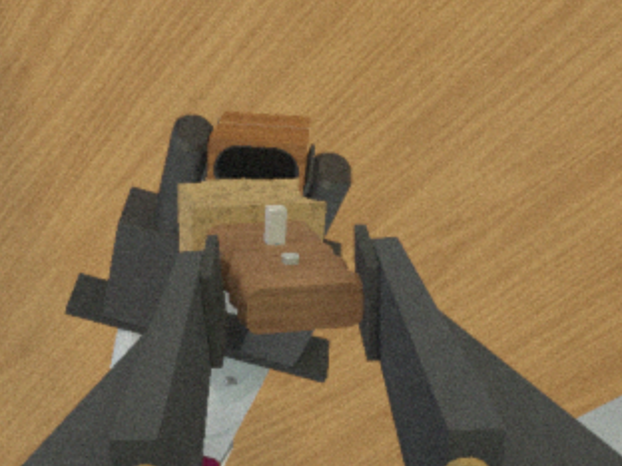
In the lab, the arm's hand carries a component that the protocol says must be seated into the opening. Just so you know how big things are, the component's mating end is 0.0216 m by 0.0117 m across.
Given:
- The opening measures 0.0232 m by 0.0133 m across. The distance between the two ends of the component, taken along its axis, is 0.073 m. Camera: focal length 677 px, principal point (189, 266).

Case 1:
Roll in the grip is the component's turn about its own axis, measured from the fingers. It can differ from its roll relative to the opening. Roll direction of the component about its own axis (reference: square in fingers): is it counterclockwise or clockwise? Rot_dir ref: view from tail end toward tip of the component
clockwise
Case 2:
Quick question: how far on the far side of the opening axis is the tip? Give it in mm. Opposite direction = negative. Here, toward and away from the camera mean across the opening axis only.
7.9
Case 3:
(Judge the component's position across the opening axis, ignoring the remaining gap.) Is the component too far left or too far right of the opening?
left
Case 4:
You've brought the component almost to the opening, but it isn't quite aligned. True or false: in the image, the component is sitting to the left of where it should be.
True
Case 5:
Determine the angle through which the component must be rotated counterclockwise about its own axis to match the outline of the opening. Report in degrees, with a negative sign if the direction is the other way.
-1.4
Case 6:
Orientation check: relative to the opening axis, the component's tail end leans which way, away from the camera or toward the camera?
toward
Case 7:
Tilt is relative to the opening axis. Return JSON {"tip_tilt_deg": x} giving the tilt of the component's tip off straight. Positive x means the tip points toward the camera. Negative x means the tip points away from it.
{"tip_tilt_deg": -9.5}
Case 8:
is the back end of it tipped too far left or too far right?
right
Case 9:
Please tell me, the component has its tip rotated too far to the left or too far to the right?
Too far to the left.
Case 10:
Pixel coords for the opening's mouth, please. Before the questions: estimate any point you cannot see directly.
(255, 171)
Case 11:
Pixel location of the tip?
(225, 198)
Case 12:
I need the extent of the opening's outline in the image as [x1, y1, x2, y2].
[216, 148, 295, 194]
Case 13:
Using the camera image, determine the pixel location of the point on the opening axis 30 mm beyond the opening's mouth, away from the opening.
(244, 208)
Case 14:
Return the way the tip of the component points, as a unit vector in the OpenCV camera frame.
[-0.16, -0.38, 0.91]
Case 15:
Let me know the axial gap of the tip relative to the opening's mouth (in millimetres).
7.4 mm
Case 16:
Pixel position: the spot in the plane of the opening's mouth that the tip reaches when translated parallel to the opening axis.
(229, 189)
